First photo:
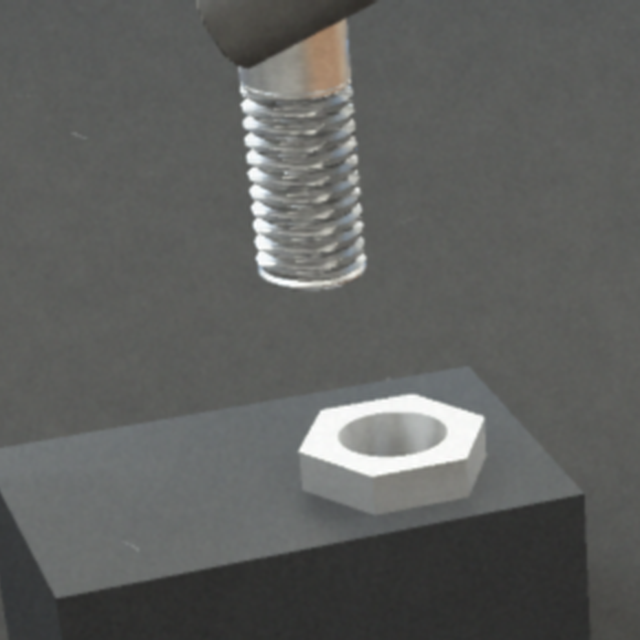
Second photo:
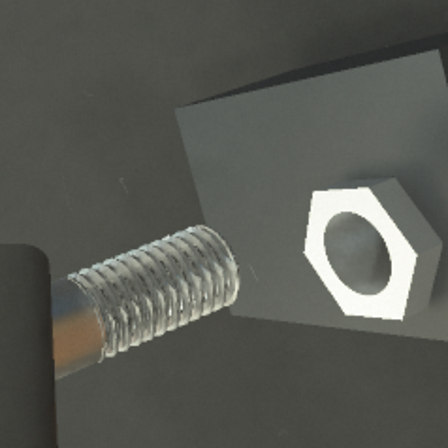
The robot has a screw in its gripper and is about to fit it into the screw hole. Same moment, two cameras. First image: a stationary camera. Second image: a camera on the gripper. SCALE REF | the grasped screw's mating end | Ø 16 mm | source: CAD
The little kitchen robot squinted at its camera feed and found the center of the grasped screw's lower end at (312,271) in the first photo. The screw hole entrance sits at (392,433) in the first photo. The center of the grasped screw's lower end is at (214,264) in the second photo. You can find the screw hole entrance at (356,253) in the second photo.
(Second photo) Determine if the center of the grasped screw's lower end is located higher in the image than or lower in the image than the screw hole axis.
Higher

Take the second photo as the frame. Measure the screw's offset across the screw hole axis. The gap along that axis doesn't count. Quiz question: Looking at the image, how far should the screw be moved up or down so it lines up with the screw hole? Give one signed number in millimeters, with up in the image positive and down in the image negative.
-8 mm

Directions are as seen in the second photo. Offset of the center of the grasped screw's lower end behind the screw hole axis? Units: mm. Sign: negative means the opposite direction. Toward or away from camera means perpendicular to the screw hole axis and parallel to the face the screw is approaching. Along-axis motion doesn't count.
6

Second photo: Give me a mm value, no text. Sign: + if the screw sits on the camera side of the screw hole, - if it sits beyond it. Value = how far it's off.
-6
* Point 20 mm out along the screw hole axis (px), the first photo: (383,311)
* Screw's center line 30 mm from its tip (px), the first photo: (295,74)
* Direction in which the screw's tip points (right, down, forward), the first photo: [-0.03, 0.87, 0.49]
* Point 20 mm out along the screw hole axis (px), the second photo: (274,290)
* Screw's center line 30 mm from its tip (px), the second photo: (76,321)
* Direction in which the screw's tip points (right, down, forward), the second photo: [0.87, -0.31, 0.38]
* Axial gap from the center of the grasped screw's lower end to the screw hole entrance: 25 mm
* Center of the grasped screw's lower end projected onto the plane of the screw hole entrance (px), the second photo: (317,221)
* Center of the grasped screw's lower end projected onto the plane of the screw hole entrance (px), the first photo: (326,427)

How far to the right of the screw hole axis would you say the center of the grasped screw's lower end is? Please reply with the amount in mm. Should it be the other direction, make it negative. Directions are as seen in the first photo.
-10

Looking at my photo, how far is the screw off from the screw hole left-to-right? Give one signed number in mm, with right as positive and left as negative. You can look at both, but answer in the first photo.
-10 mm

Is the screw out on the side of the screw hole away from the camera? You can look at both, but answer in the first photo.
Yes

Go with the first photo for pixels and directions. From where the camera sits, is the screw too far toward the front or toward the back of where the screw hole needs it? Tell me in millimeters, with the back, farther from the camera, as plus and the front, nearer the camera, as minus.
+4 mm
